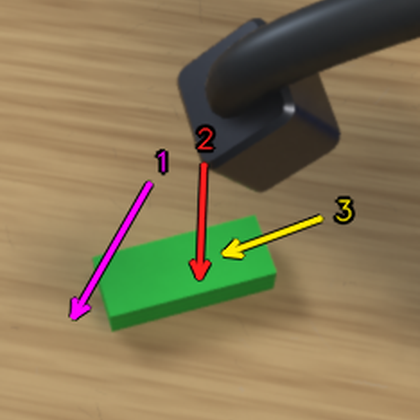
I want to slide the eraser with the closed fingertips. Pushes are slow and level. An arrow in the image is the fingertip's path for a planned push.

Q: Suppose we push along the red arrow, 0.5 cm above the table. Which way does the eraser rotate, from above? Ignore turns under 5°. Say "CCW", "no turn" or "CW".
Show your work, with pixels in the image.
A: The push goes from [204, 165] to [199, 276].
In the image, it goes mostly down.
The center of mass is at [183, 273].
The push's line passes right of the center of mass.
Pushing down, right of the center of mass, turns it clockwise.
Answer: CW
